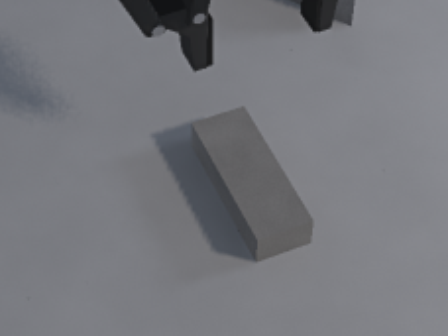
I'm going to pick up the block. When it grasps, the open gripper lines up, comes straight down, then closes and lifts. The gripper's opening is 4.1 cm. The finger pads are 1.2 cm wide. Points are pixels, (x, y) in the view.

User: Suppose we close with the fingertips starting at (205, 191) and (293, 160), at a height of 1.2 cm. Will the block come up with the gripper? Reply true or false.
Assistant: true
